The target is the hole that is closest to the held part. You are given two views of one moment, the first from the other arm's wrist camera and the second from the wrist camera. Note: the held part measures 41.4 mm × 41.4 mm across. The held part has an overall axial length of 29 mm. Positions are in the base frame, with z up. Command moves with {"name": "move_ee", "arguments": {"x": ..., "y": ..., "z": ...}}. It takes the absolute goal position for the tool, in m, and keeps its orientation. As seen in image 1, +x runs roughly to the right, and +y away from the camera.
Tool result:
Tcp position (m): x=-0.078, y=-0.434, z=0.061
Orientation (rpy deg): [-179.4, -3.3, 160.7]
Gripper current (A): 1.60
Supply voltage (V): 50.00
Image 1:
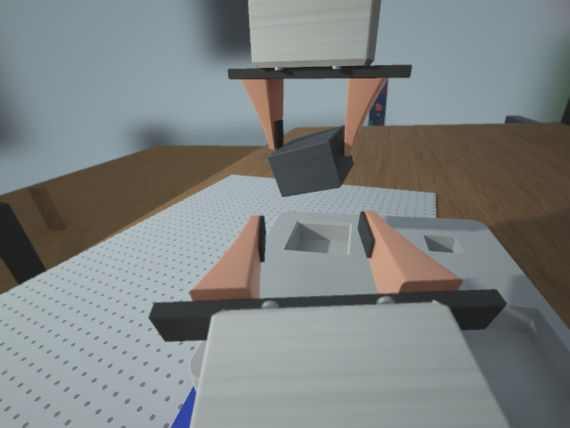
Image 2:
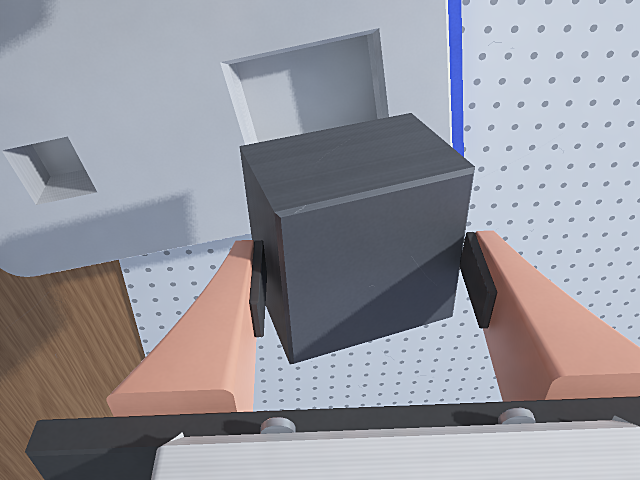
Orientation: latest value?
[-179.4, -3.3, 160.7]
